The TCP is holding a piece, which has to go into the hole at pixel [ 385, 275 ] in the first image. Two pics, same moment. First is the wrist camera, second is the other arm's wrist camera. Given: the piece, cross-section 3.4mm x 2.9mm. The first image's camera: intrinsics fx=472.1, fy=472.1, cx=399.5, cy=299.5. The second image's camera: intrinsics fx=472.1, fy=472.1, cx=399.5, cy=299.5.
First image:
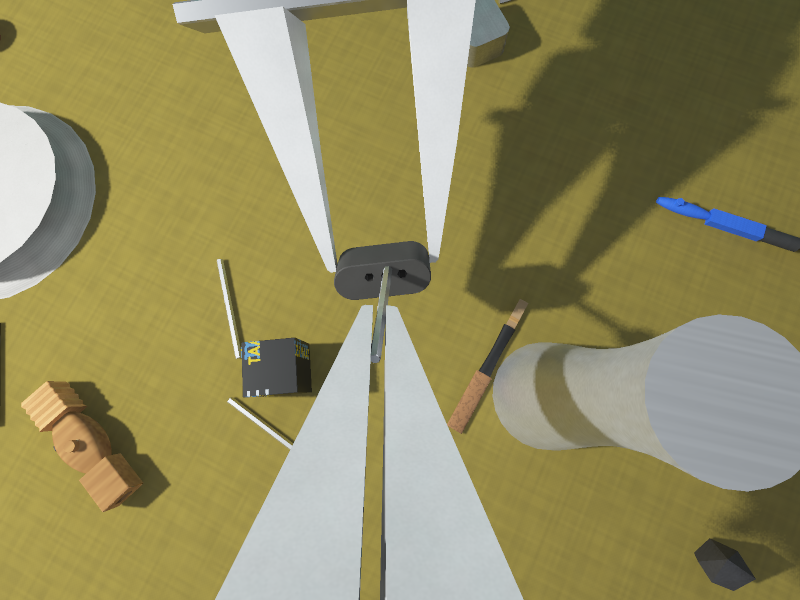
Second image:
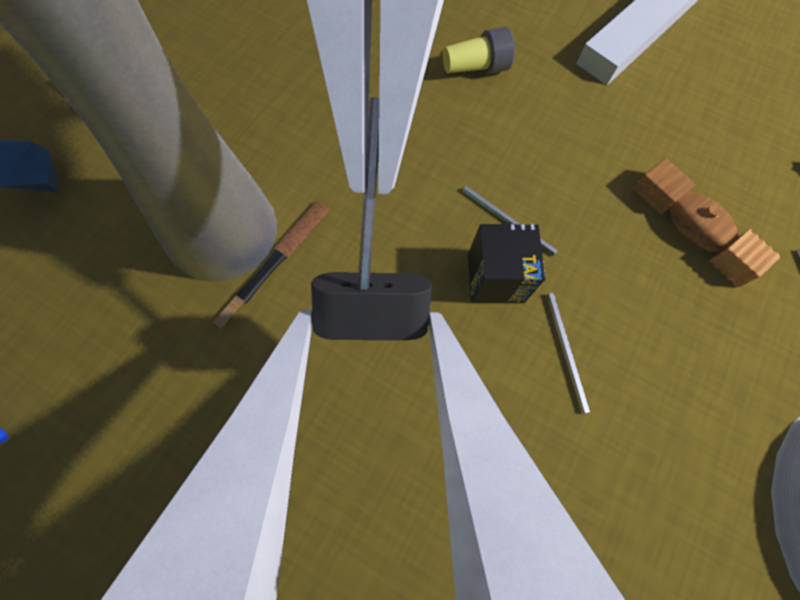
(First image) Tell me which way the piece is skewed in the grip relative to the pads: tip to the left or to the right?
right
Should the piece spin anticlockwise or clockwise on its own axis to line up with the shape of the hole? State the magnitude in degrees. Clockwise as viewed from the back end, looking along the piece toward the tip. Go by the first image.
Hard to tell from this view: somewhere between 20° clockwise and 10° anticlockwise. A closer look or another angle would help.
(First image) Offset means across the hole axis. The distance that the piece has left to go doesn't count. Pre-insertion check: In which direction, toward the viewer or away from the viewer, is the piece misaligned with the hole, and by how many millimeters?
Toward the viewer, 2.7 mm
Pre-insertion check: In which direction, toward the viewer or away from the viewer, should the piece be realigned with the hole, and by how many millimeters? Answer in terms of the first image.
Away from the viewer, 2.7 mm
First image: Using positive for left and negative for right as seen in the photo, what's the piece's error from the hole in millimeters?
-0.7 mm
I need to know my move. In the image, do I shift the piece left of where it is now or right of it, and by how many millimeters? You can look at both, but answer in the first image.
Left of it, 0.7 mm
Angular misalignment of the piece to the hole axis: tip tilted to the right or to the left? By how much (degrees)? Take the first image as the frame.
right, 3°
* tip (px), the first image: [387, 269]
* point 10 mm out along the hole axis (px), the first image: [385, 289]
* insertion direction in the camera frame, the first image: [0.00, -0.52, 0.85]
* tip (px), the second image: [363, 288]
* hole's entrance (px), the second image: [366, 285]
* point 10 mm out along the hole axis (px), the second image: [367, 253]
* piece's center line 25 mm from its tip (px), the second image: [369, 204]
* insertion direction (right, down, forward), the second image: [-0.05, 0.88, 0.46]
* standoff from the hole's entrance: 0.02 cm
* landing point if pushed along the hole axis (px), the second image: [363, 288]
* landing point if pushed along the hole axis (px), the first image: [387, 269]
